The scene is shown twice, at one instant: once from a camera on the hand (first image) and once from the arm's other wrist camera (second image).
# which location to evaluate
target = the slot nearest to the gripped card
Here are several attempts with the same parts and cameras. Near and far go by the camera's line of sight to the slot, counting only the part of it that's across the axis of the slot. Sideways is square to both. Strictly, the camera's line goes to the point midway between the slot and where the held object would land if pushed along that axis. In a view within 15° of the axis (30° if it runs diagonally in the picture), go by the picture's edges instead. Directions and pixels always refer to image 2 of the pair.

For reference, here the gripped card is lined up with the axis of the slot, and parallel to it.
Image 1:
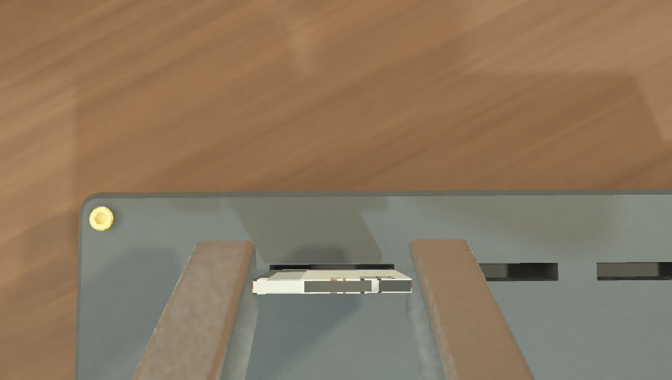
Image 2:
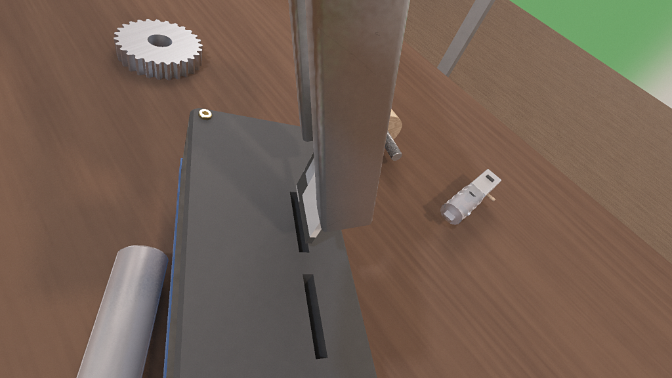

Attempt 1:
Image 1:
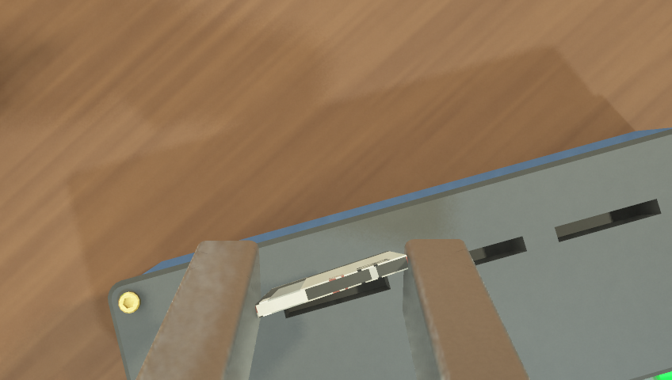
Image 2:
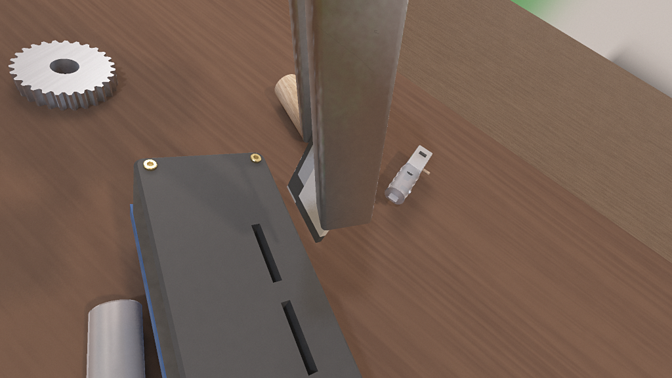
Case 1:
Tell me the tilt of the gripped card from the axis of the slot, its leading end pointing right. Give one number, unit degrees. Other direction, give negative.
0
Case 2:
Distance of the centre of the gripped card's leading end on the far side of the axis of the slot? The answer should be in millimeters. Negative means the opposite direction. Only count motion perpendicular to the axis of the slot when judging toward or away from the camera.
4
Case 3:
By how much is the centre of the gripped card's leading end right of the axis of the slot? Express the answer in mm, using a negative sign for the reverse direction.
5
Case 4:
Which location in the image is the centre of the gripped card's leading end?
x=303, y=213

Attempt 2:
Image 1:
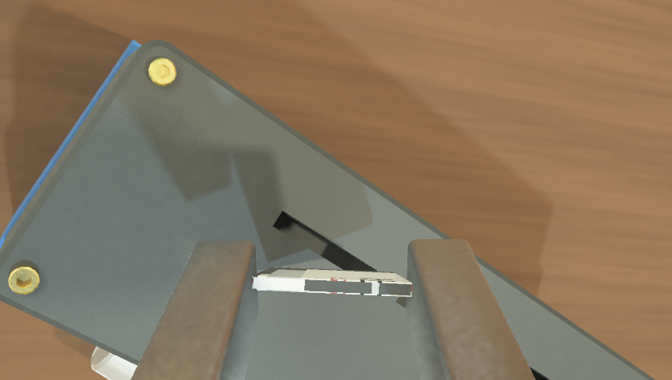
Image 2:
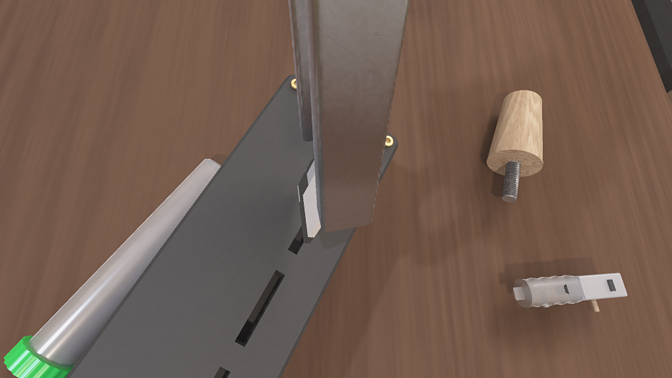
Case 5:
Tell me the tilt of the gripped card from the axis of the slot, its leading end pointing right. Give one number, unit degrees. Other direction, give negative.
-9
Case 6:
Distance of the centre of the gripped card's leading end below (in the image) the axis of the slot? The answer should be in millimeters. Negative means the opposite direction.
-1
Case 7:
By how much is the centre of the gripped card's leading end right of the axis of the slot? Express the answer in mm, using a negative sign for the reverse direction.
-4
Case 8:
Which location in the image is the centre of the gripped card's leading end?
x=303, y=213

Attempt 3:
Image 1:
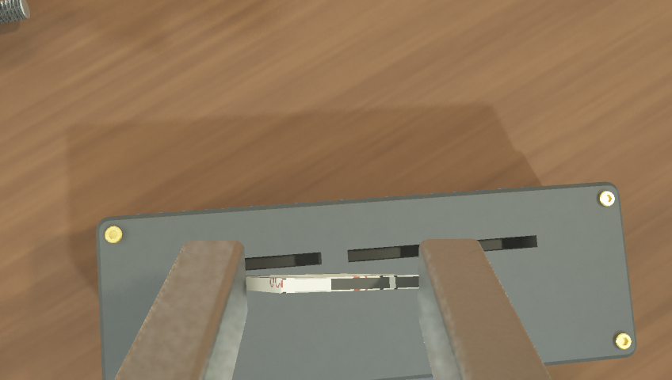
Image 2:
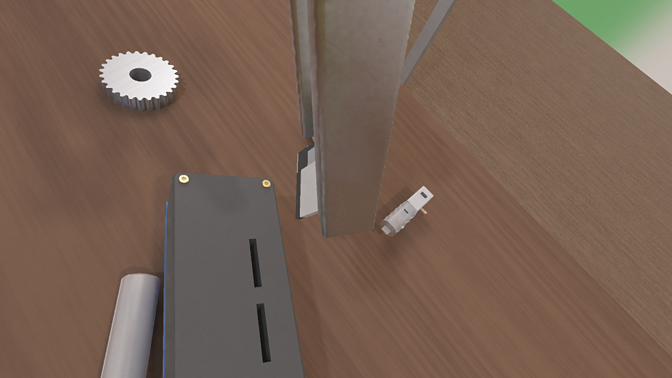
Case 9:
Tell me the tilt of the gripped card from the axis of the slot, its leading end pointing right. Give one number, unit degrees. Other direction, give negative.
-5
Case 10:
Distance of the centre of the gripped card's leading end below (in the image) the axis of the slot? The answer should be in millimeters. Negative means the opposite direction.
-1
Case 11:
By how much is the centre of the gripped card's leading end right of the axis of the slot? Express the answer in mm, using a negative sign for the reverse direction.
-2
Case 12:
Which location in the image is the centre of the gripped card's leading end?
x=298, y=186

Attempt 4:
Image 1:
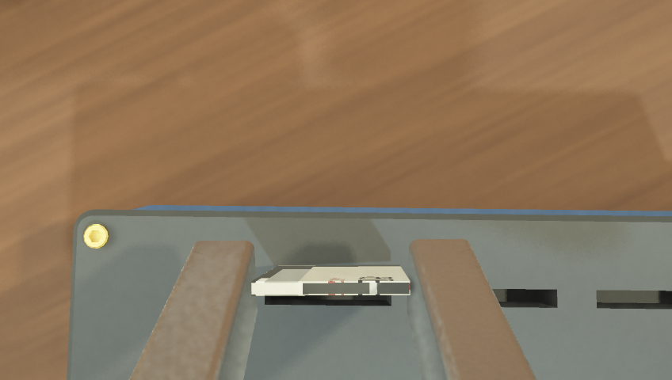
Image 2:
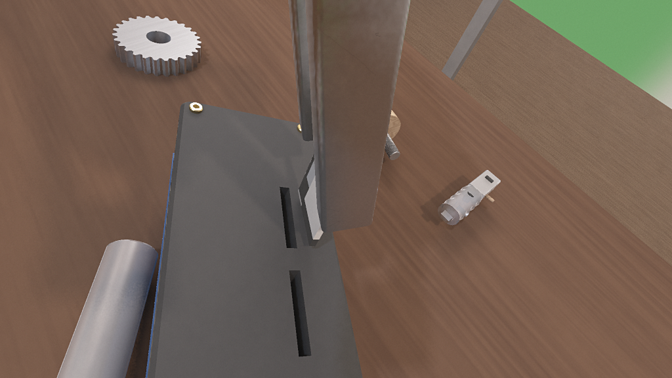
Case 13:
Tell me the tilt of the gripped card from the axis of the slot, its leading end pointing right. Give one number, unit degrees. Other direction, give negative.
3
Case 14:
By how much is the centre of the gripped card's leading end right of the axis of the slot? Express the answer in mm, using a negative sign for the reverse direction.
6
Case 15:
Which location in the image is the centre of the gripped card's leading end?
x=305, y=217

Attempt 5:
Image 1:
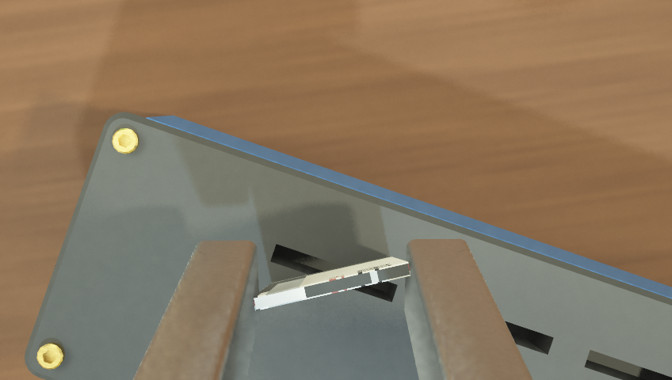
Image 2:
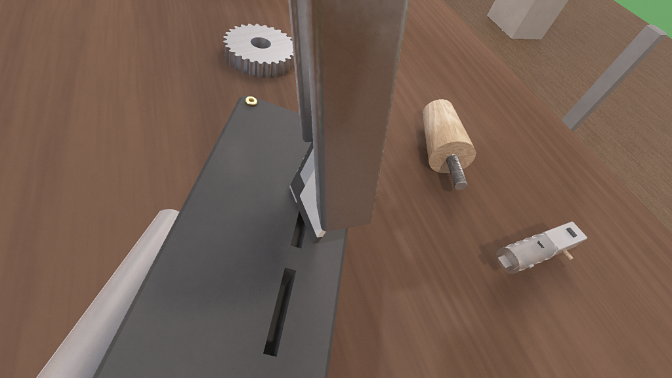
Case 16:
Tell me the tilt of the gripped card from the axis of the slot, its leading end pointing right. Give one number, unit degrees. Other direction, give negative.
-3
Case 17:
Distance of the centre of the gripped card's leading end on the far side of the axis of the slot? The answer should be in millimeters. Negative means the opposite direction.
0
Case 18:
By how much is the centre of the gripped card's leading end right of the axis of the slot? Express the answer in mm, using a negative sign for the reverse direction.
0
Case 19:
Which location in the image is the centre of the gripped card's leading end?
x=303, y=213
